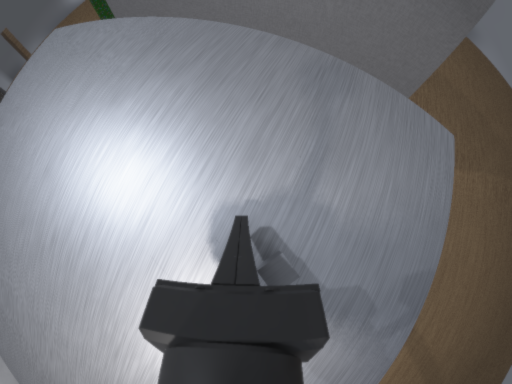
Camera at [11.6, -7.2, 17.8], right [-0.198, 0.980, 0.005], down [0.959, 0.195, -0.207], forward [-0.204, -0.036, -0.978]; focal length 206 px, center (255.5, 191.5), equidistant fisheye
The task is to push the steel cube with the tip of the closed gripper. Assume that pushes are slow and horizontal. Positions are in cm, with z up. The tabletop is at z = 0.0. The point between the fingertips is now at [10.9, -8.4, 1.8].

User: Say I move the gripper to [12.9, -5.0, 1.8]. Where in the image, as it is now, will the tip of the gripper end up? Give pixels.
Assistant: [280, 257]

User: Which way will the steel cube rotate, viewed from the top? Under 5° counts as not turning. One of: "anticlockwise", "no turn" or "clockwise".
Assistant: clockwise
